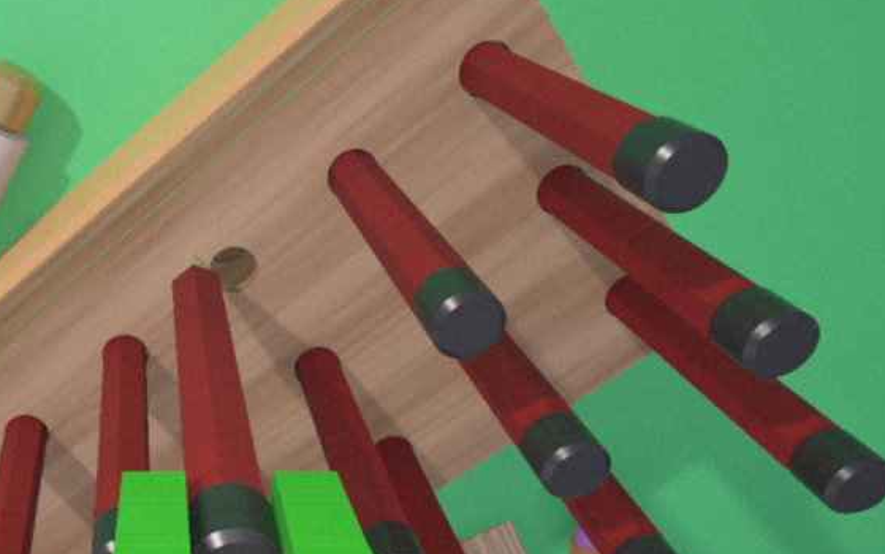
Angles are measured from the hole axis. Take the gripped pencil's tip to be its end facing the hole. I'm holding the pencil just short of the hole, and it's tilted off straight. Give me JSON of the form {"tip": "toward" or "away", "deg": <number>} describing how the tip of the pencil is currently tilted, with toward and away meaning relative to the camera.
{"tip": "away", "deg": 3}
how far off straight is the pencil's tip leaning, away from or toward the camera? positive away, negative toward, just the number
+3°
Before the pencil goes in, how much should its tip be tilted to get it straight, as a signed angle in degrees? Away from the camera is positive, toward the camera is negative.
-3°
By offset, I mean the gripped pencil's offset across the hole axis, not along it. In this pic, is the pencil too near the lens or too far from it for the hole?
Too near
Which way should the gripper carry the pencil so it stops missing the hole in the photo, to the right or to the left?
It should carry it to the right.
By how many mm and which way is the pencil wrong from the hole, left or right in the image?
7.5 mm left
